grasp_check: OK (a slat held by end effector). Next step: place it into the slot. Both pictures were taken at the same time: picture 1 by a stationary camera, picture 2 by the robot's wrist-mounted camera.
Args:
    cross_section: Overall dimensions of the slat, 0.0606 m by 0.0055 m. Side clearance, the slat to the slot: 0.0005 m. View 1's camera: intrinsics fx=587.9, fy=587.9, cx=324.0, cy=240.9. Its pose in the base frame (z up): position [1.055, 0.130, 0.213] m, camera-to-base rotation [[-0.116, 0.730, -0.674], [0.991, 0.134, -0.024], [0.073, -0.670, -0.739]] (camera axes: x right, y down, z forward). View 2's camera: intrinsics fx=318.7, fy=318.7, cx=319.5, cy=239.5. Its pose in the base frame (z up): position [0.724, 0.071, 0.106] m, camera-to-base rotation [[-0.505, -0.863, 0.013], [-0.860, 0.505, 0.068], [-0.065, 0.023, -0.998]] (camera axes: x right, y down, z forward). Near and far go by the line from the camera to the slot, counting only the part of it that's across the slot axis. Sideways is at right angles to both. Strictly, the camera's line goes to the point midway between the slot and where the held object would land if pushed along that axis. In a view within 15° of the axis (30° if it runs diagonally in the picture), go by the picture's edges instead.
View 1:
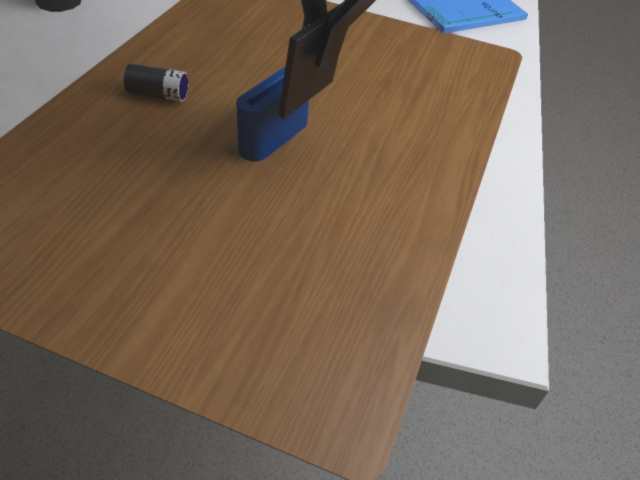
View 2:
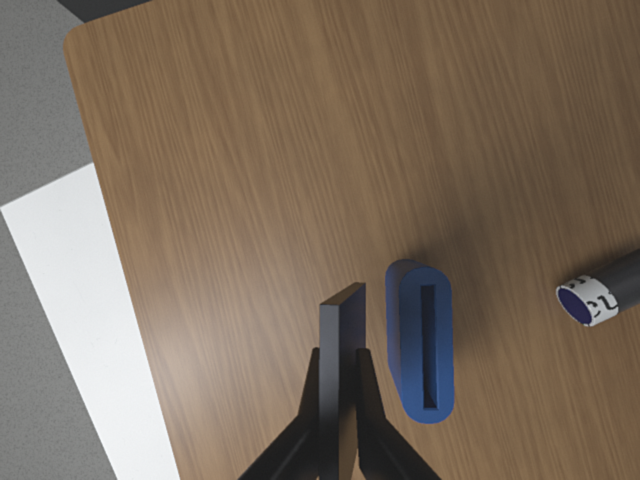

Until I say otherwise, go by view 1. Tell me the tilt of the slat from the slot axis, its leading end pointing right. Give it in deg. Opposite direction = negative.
-6
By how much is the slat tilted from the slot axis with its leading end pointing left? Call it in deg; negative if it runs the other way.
+6
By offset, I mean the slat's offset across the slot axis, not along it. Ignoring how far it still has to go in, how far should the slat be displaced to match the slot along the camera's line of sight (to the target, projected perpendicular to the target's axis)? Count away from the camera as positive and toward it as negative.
+23.2 mm
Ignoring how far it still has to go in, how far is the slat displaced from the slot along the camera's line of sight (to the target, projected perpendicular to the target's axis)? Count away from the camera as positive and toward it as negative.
-23.2 mm
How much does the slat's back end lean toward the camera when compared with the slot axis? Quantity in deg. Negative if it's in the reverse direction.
+9
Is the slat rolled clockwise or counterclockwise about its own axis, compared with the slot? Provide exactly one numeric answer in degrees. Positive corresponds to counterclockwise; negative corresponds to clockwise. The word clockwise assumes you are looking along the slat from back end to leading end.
-2
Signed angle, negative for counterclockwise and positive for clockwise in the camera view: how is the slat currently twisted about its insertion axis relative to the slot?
2°
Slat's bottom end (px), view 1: (306, 98)
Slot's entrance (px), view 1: (273, 86)
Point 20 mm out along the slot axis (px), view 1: (274, 63)
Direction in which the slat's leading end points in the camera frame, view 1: [-0.17, 0.53, 0.83]
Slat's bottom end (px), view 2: (360, 345)
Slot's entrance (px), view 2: (429, 347)
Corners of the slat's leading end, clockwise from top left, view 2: (354, 282), (366, 282), (366, 410), (354, 408)
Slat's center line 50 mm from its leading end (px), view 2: (342, 386)
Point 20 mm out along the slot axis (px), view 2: (442, 364)
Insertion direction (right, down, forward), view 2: [0.07, -0.02, 1.00]
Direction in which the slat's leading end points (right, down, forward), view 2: [0.24, 0.04, 0.97]
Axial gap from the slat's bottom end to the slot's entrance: 5.8 mm
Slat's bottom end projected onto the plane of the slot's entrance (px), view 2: (359, 341)
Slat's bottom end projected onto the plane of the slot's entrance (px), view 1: (305, 104)
